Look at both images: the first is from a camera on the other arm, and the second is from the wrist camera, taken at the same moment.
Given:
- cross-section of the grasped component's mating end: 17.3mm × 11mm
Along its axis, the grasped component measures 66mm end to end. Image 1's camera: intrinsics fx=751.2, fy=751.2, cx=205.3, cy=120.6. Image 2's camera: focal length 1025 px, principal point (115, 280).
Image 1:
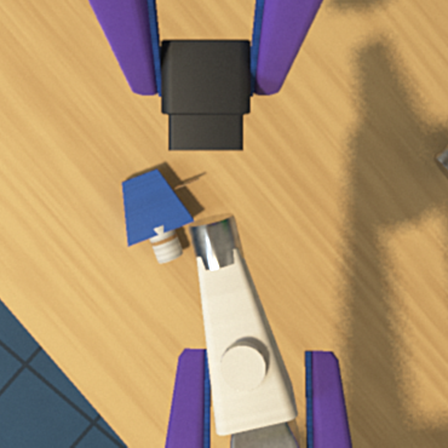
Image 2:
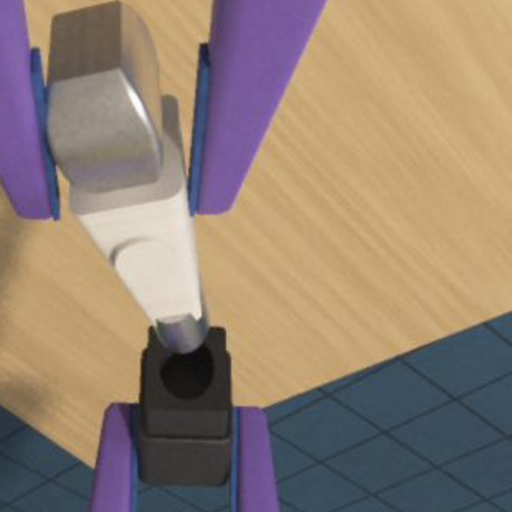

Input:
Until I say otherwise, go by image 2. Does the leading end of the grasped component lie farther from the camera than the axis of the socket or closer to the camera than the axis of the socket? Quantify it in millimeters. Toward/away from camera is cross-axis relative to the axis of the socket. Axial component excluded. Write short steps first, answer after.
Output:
Image 2: leading end at (183, 318), socket at (186, 366)
Image 1: leading end at (210, 219), socket at (205, 146)
Let g be the gap along the axis, d the offset away from image 2's camera, and s the offset to the right in image 2
s ≈ -1.1 mm
In image 2 it looks 9.0 mm out along the axis: 0.65 g + 0.76 d = 9.0
In image 1 it looks 16.8 mm out along the axis: 1.0 g - 0.09 d = 16.8
Solving: g = 16.6 mm, d = -2.3 mm
=> closer, 2.3 mm
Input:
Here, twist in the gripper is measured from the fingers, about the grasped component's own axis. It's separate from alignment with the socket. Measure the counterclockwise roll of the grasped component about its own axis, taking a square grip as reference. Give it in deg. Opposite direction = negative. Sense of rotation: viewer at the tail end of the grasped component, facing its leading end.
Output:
-1
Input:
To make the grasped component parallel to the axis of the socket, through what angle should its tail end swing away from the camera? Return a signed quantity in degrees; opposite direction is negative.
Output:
+5
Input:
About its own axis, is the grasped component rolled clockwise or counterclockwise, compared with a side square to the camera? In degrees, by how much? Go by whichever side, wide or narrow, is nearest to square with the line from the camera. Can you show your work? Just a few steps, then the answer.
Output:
Across its leading end, its midline runs from (156, 323) to (209, 314)
Square to the camera, that would run from (157, 327) to (208, 309)
So it's rolled about 13° clockwise
=> clockwise, 13°
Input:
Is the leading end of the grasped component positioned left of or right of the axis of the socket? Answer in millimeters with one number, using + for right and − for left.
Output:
-1.1
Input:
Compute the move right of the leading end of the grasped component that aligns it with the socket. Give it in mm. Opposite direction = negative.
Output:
+1.1
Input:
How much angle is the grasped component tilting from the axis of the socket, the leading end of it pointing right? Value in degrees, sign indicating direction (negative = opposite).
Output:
+14
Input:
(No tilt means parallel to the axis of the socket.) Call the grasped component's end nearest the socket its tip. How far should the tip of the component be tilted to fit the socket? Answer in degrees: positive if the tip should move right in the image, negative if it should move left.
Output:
-14°
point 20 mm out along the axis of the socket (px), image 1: (205, 231)
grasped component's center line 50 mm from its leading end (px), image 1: (263, 434)
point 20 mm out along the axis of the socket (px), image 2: (189, 297)
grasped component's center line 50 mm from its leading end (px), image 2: (114, 122)
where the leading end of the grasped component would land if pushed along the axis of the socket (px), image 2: (180, 375)
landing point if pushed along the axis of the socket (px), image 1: (210, 147)
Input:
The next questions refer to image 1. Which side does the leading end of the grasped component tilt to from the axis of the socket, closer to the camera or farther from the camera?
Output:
farther
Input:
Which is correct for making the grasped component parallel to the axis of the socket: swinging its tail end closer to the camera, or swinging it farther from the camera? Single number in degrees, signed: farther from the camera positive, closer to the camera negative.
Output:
+5
